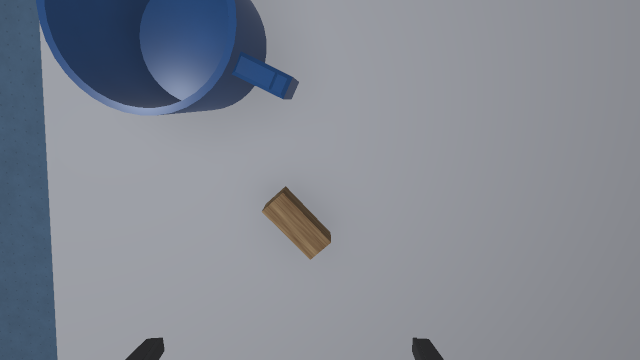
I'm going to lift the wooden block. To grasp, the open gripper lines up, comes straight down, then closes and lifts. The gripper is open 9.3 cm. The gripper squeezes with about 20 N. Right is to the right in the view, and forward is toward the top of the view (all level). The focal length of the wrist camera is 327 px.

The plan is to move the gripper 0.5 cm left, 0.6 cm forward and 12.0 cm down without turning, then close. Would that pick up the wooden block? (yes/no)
yes

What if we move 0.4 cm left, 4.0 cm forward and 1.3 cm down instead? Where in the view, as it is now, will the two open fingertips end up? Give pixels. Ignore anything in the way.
(156, 230) and (398, 230)

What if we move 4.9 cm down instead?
(208, 275) and (386, 275)

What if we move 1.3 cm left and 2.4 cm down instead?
(161, 304) and (368, 304)

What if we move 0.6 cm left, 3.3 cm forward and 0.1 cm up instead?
(135, 265) and (400, 265)
